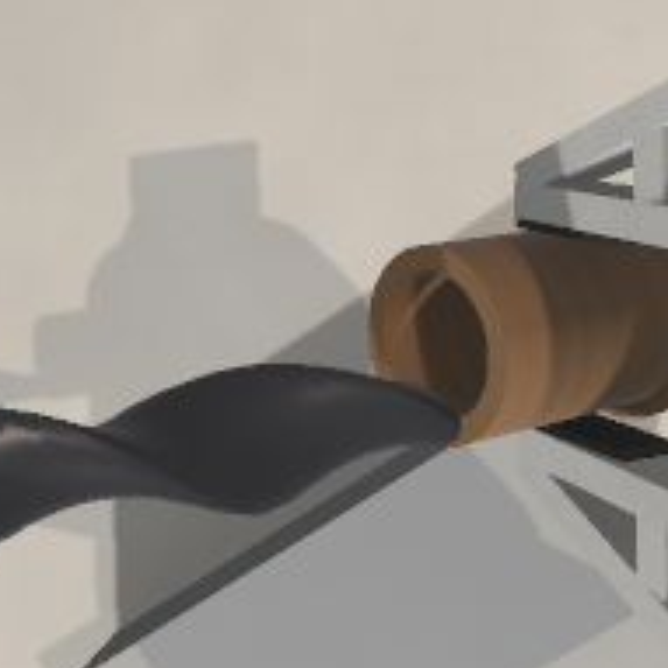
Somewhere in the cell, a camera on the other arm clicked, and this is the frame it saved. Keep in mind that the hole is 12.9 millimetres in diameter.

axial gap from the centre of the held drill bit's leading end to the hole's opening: 2.2 mm
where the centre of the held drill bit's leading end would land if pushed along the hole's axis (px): (433, 409)
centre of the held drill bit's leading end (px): (414, 413)
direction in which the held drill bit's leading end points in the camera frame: [0.82, 0.01, 0.57]
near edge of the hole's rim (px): (485, 333)
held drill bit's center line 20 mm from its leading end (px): (220, 444)
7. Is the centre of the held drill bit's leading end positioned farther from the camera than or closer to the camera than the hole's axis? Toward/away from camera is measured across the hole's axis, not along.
farther
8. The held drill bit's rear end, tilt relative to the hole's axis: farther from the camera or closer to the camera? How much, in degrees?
1.4° closer
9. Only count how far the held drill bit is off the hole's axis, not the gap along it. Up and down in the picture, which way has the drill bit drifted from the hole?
Down
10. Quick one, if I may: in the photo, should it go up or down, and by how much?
Up, 5.2 mm
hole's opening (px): (433, 345)
